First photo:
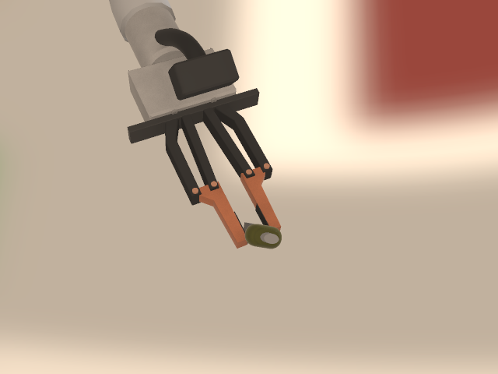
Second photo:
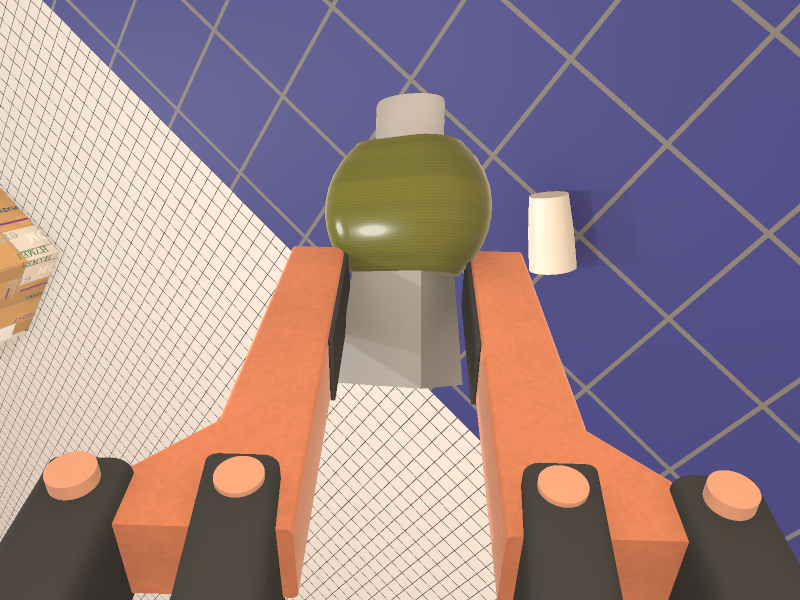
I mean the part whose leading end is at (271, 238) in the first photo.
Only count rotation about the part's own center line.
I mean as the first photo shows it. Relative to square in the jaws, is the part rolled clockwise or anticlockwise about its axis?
clockwise
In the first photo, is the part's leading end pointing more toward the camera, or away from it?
toward
